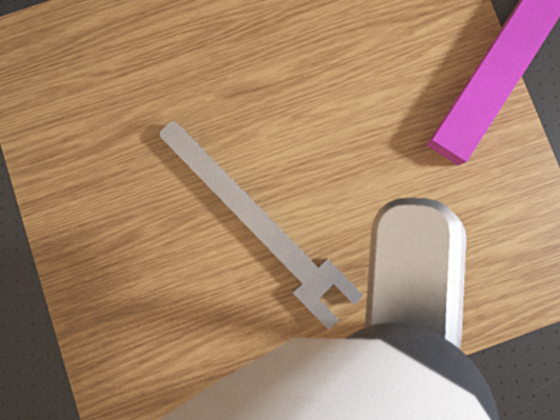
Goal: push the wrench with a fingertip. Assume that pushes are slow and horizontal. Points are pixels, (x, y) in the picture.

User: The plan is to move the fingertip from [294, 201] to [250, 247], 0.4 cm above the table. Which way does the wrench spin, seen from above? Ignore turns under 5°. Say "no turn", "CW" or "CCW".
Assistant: CW
